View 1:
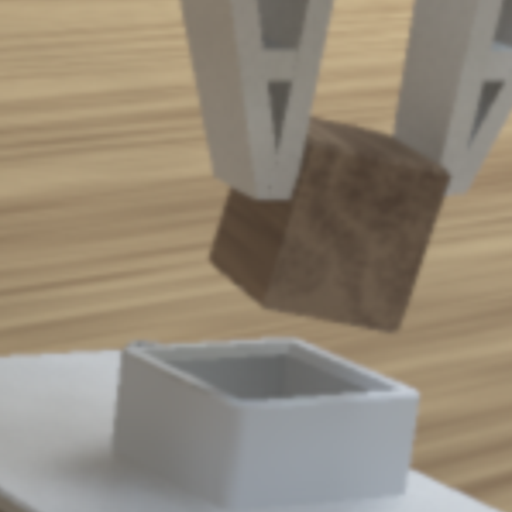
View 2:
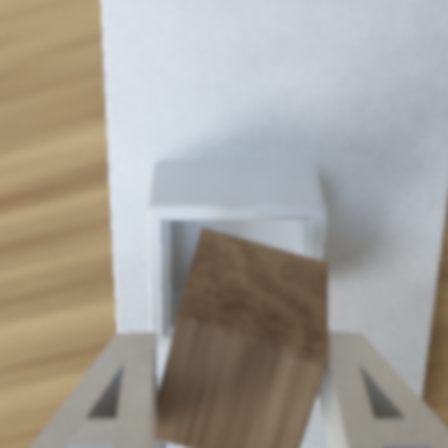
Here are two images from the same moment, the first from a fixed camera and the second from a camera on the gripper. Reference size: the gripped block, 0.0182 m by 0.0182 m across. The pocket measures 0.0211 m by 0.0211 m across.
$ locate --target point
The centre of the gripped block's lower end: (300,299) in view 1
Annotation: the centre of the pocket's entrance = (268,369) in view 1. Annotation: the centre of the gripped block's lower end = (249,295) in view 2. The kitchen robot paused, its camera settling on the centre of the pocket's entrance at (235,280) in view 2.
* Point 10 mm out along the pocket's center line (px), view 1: (277,292)
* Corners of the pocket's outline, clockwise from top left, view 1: (152,352), (288,344), (387,387), (246,397)
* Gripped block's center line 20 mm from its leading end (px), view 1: (351,141)
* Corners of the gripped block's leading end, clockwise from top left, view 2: (205,229), (322,262), (292,360), (180,327)
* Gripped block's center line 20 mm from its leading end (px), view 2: (234,399)
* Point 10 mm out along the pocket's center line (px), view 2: (238,327)
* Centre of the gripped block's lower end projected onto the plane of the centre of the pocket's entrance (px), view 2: (245,246)
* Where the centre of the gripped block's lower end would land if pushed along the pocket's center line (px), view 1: (289,384)
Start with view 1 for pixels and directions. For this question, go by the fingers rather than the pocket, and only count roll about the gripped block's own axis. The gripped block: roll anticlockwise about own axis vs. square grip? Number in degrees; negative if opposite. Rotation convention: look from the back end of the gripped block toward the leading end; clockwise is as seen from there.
-12.6
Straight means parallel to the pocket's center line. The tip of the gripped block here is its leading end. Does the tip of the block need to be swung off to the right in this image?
Yes.
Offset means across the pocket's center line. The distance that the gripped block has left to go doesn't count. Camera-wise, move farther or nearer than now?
Farther
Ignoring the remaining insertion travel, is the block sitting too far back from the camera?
No.
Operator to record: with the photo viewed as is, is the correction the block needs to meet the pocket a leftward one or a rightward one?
Leftward
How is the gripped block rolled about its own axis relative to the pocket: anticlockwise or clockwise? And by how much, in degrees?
Clockwise, 12.1 degrees
